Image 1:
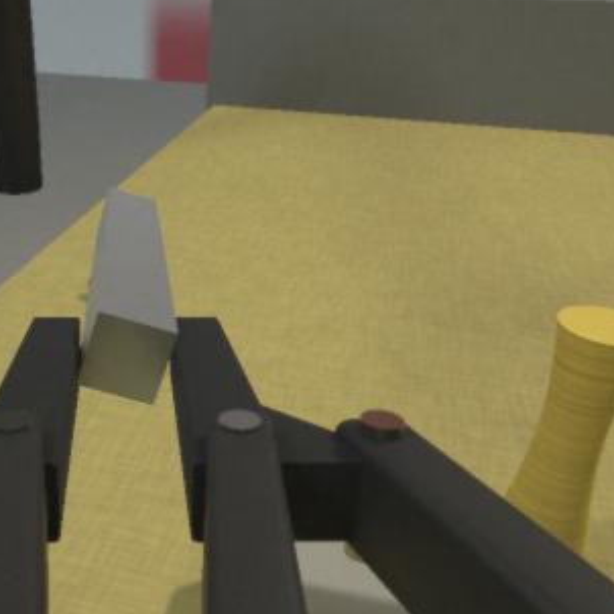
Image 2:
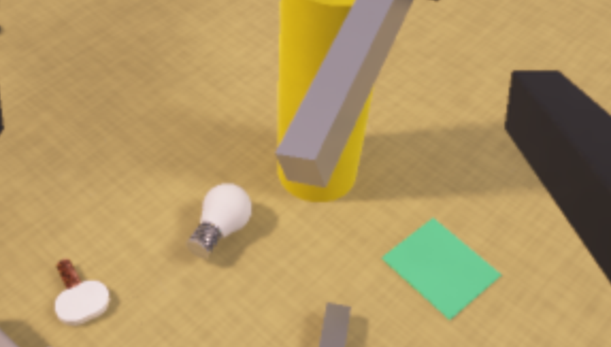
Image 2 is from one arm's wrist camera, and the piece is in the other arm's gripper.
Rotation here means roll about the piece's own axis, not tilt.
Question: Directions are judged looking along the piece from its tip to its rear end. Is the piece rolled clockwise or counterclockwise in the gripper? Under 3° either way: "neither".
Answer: counterclockwise
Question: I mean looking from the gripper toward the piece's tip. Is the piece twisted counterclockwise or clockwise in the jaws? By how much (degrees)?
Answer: 17° clockwise
